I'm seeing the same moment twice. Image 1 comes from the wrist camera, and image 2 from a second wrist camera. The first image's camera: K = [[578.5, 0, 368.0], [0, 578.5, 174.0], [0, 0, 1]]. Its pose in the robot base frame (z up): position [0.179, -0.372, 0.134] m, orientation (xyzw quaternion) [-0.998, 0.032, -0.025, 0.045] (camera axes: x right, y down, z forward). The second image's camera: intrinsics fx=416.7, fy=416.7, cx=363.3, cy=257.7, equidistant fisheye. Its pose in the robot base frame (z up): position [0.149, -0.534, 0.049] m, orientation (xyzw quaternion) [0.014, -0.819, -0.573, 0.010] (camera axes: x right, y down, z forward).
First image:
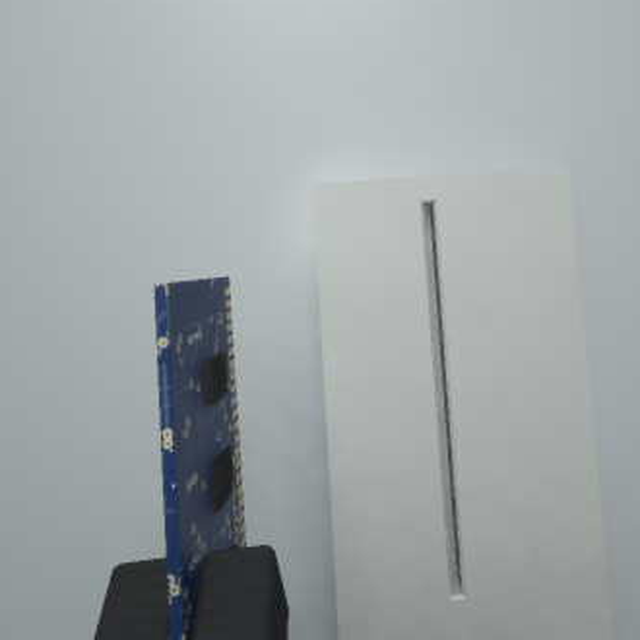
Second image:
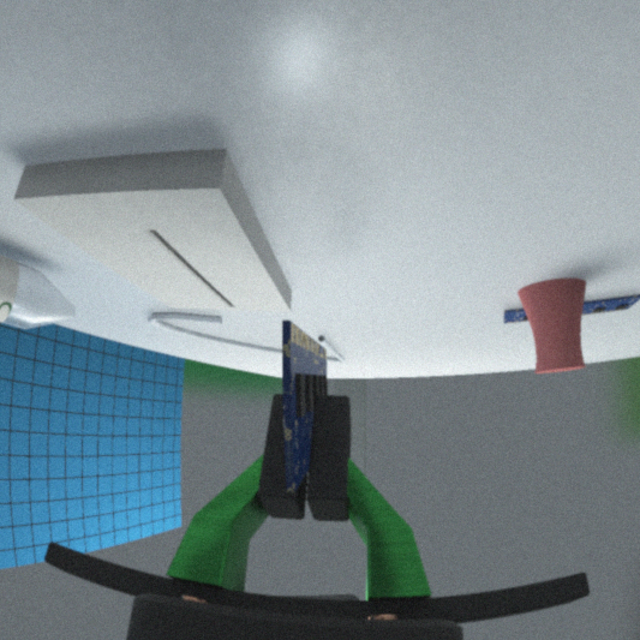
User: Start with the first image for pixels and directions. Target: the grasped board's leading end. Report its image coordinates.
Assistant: (239, 514)
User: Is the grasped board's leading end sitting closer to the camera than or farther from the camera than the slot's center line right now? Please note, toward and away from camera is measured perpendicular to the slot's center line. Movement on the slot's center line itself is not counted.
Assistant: Farther
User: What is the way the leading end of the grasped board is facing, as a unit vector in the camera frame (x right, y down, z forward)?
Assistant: [0.00, 0.15, 0.99]
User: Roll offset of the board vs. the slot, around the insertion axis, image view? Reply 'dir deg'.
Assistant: ccw 2
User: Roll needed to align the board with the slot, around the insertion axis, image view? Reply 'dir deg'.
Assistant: cw 2
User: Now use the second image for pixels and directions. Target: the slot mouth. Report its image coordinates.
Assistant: (201, 279)
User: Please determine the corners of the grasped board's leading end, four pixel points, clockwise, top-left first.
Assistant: (283, 321), (291, 320), (326, 348), (321, 348)
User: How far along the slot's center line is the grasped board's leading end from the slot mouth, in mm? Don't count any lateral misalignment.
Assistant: 20 mm
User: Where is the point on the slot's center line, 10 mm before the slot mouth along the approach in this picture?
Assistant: (197, 308)
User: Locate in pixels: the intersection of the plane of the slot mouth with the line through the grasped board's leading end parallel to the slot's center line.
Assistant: (313, 270)
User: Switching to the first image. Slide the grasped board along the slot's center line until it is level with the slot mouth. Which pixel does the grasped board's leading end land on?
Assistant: (257, 465)
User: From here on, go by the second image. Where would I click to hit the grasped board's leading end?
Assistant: (311, 339)
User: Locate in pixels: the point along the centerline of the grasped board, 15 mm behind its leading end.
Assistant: (312, 392)
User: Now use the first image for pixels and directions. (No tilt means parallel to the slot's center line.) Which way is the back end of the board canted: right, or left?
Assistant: It's canted left.
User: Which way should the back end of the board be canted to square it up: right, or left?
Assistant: It should be canted right.
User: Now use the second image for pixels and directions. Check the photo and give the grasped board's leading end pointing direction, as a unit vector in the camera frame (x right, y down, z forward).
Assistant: [-0.04, -0.96, 0.28]
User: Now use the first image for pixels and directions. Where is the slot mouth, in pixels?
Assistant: (442, 394)
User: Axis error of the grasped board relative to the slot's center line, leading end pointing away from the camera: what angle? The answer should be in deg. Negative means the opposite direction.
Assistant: +3
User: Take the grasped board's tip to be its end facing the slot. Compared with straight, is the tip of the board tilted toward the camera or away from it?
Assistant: The tip is tilted 3° away from the camera.
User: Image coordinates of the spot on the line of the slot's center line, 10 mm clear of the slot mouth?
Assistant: (452, 409)
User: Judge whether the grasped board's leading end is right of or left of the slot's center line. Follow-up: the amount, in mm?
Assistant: 39 mm left
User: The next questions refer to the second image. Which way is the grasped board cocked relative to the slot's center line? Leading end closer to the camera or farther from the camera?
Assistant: Closer
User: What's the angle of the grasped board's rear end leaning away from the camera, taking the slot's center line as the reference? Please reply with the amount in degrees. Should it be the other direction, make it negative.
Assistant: +3
